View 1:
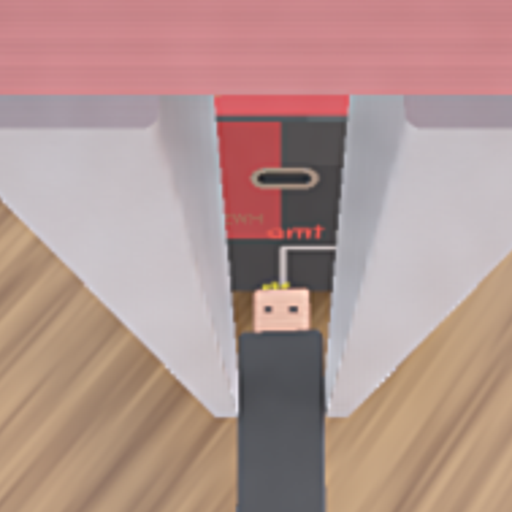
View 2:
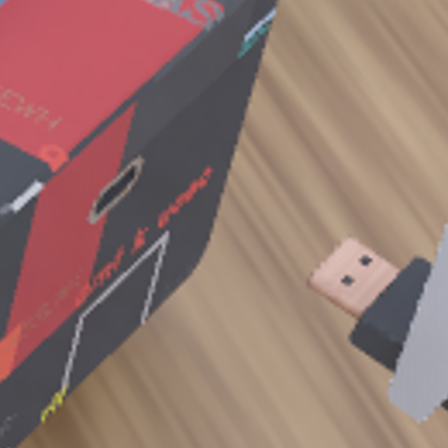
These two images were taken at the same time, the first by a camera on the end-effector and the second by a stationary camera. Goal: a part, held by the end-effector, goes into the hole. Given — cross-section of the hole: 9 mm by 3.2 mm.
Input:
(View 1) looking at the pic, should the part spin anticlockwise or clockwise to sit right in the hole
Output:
clockwise
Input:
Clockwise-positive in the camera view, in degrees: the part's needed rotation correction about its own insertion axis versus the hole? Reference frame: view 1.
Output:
6°
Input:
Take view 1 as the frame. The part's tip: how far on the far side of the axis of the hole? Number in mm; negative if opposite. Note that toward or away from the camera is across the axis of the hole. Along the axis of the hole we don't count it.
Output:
-6.0
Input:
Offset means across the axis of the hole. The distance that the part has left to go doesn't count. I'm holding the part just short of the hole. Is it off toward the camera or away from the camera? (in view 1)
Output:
It's off toward the camera.
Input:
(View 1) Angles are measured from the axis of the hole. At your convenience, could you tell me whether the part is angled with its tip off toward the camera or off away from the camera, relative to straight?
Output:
Toward
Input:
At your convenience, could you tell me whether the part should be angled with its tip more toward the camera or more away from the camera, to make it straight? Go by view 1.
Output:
Away
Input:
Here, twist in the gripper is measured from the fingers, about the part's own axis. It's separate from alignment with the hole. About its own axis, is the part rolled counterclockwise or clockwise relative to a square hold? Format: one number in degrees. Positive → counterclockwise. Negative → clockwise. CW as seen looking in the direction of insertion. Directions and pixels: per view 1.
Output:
6
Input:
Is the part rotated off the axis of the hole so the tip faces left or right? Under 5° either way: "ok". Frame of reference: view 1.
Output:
ok
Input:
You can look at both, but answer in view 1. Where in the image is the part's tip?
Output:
[281, 291]
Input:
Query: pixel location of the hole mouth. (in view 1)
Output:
[284, 178]
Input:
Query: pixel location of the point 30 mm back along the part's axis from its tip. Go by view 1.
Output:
[281, 490]
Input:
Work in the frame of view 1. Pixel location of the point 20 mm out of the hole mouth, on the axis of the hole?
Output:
[284, 281]
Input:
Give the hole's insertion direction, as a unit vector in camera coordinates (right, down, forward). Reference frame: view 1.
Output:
[0.00, -0.90, 0.44]
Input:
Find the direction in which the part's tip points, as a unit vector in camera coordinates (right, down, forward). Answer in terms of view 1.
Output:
[0.00, -0.96, 0.29]
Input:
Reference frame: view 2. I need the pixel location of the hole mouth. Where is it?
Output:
[115, 190]
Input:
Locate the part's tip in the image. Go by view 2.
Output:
[327, 259]
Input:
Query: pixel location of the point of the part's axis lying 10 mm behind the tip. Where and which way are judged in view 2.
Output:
[405, 313]
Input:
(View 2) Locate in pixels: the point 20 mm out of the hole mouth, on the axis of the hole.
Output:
[272, 273]
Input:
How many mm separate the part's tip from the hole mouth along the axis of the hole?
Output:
25.5 mm
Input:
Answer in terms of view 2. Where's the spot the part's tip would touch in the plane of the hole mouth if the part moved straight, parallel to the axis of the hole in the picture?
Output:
[123, 153]
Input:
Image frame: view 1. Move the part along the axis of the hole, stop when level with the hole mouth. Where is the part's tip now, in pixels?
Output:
[281, 154]
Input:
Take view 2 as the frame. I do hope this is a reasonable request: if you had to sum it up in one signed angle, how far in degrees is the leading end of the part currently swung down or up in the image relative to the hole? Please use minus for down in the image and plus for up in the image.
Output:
+7°
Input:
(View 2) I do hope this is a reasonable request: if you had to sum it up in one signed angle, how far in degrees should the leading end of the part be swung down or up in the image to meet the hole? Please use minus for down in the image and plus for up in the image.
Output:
-7°
